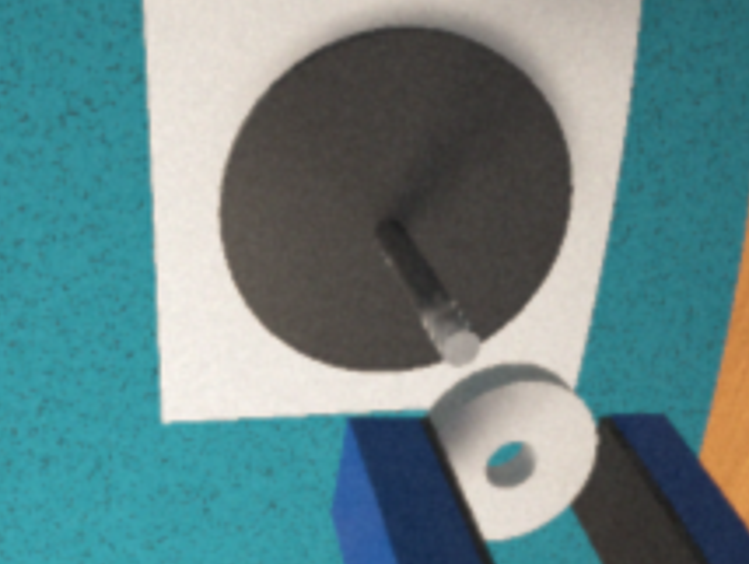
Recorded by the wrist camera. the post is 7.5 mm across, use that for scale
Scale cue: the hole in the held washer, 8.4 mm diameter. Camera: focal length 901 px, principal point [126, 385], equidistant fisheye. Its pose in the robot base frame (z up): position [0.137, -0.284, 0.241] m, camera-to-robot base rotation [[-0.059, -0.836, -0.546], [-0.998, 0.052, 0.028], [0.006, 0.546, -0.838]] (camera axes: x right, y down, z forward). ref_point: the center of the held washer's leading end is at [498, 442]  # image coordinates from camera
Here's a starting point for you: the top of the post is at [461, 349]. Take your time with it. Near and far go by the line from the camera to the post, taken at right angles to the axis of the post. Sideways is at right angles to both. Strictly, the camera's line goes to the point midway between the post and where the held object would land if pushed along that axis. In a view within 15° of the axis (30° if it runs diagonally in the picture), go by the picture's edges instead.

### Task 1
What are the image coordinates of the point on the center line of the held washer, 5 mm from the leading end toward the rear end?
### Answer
[509, 461]
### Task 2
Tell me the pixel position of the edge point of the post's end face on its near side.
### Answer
[453, 335]
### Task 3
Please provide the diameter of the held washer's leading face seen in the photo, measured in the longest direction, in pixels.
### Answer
180 px
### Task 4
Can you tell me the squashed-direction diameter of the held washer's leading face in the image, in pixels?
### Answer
139 px
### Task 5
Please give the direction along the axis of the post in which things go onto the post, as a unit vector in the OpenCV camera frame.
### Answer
[-0.01, -0.55, 0.84]
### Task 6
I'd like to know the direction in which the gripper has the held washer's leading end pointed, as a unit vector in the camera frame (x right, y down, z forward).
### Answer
[0.01, -0.49, 0.87]
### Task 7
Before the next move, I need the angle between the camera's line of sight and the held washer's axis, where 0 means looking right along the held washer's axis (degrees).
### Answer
40°
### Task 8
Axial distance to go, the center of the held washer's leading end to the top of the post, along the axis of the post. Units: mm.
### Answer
31.6 mm
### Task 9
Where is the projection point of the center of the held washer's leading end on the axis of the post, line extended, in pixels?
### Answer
[523, 457]
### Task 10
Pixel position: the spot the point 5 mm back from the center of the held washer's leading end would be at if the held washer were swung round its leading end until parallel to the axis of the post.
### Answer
[509, 463]
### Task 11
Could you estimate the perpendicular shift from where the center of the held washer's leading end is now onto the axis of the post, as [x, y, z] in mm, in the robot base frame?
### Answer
[-3.2, -4.9, 0.0]
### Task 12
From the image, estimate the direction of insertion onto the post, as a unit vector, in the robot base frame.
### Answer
[0.00, 0.00, -1.00]
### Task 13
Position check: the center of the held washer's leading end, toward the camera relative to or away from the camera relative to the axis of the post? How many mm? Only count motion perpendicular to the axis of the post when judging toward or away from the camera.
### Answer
Toward, 5.4 mm
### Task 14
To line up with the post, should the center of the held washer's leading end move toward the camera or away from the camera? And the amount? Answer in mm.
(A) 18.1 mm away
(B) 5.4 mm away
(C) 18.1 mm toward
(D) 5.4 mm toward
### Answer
B
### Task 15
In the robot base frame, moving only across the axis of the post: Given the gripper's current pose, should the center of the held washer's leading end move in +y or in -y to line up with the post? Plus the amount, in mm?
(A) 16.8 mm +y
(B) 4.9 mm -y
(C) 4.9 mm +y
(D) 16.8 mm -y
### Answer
B
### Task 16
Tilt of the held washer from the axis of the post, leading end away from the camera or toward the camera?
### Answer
Away
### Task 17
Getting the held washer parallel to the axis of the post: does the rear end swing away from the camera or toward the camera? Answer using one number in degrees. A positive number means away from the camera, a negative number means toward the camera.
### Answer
4
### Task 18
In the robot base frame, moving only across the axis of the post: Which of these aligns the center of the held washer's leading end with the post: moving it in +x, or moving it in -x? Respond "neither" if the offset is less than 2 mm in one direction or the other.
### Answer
-x
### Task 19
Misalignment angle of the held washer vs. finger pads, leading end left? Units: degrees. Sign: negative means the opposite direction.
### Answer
0
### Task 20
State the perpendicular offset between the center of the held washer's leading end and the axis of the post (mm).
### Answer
5.9 mm
